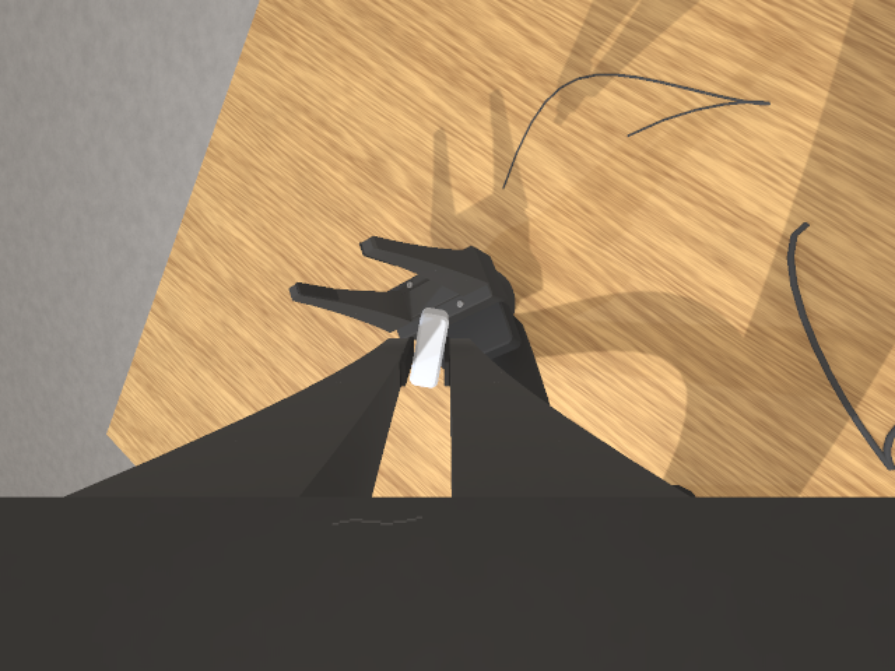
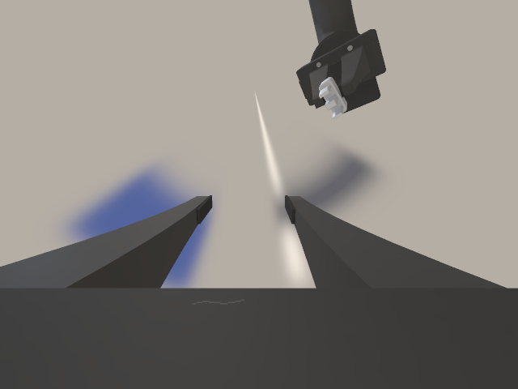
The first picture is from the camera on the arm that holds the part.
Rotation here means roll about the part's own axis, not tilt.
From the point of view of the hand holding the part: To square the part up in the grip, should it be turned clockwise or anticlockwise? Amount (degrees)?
anticlockwise, 10°
